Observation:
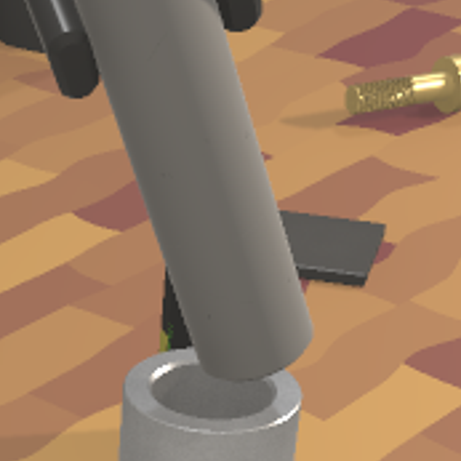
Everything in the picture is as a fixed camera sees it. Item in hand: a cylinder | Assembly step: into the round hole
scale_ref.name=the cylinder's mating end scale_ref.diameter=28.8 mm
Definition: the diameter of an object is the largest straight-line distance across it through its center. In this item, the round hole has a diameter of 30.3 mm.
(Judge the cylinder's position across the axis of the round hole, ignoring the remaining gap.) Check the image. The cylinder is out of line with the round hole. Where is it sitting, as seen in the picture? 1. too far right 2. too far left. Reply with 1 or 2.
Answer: 1
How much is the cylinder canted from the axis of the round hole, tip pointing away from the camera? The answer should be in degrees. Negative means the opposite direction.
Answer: 6.9
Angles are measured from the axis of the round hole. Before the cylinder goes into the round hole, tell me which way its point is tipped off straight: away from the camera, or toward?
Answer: Away
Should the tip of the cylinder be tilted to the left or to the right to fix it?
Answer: The tip should be tilted to the left.
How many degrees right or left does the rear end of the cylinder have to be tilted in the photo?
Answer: 20.0° right.
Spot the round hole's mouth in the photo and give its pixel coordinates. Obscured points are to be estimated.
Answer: (212, 388)
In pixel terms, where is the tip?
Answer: (257, 351)
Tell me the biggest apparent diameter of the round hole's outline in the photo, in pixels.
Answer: 121
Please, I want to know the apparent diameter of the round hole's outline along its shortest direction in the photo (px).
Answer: 57
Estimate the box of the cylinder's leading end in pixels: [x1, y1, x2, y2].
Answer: [209, 321, 307, 381]
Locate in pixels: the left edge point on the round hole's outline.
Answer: (152, 383)
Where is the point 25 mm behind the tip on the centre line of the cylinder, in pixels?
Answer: (230, 267)
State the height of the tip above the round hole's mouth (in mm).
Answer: 11.2
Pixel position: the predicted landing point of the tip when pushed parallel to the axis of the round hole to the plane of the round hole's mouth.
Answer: (253, 391)
